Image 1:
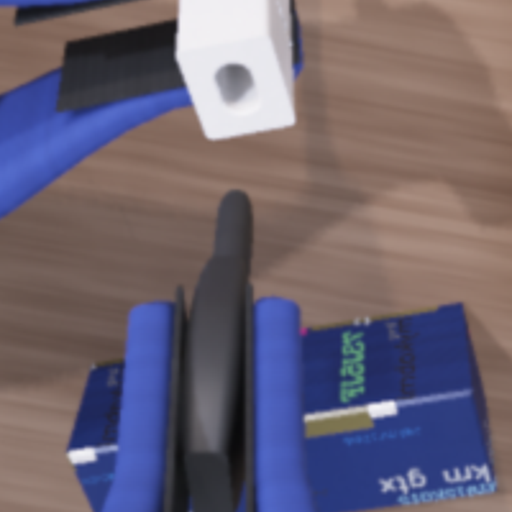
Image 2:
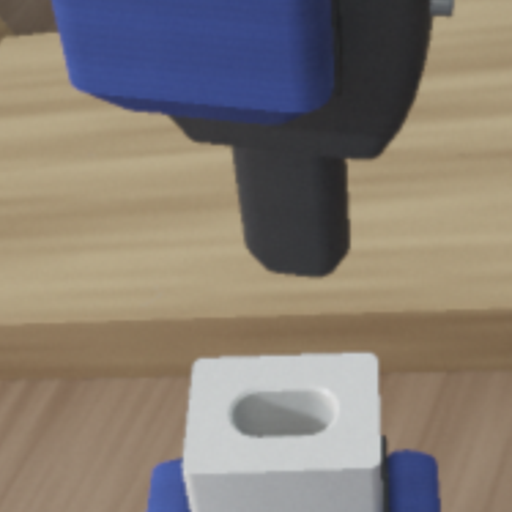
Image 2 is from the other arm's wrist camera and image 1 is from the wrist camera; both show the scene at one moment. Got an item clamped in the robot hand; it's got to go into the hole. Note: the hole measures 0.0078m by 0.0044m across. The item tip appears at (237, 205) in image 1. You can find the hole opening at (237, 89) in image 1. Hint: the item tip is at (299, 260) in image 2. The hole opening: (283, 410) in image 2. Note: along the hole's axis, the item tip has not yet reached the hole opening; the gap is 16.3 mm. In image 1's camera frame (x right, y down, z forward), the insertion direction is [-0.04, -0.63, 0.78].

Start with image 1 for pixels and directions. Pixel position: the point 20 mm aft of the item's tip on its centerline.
(222, 365)
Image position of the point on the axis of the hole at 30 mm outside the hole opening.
(235, 295)
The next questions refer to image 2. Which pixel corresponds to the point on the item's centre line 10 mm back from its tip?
(289, 153)
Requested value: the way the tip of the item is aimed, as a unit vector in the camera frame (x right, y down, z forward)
[0.01, 0.71, 0.71]
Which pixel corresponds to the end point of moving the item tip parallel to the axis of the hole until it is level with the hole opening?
(311, 414)
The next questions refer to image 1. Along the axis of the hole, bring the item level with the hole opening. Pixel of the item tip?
(238, 102)
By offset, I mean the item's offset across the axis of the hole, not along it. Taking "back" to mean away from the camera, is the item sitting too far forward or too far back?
too far back
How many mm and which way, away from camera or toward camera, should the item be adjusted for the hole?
2.2 mm toward the camera.
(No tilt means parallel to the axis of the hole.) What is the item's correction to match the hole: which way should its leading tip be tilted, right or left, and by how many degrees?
Left, 4 degrees
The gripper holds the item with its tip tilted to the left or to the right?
The tip is tilted to the right.
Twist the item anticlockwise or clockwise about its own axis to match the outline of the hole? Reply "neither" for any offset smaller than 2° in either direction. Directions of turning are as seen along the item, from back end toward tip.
anticlockwise
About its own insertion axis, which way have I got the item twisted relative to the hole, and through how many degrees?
Clockwise, through 11 degrees.
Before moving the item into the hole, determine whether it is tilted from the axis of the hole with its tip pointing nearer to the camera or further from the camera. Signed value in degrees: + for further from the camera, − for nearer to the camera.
-1
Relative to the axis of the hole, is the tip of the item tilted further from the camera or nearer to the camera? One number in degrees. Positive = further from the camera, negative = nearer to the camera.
-1
